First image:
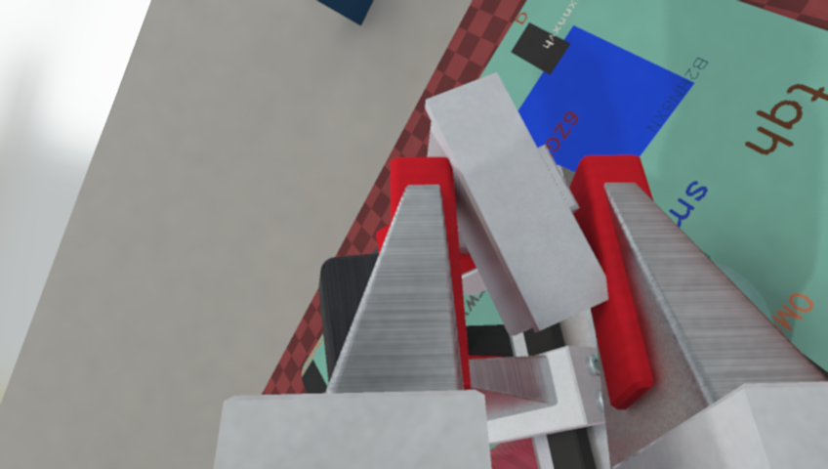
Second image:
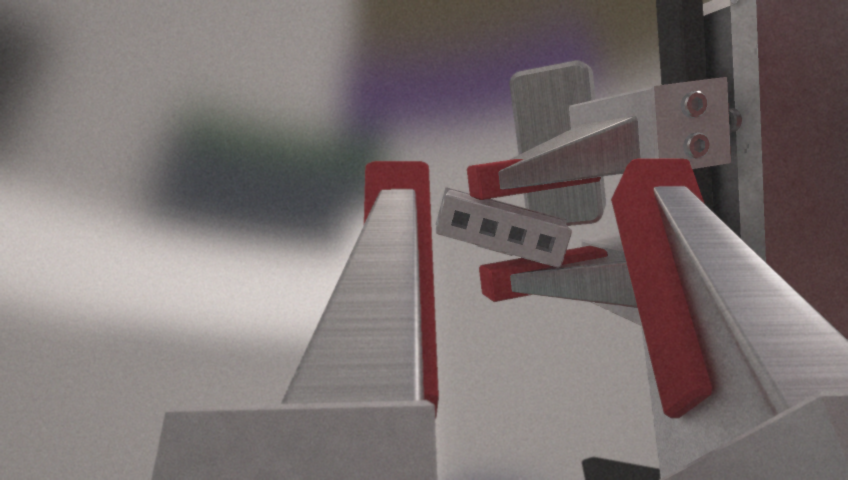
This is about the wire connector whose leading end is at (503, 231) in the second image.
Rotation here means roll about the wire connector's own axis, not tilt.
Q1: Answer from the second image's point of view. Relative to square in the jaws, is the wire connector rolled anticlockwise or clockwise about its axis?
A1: Clockwise
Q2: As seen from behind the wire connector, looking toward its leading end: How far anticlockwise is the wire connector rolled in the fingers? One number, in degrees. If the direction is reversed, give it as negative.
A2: 23
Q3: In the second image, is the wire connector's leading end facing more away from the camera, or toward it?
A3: Toward
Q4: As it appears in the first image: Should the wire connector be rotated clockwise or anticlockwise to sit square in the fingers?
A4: Clockwise
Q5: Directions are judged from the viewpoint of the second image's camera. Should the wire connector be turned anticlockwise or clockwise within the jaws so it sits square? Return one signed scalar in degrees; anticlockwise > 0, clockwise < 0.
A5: 23
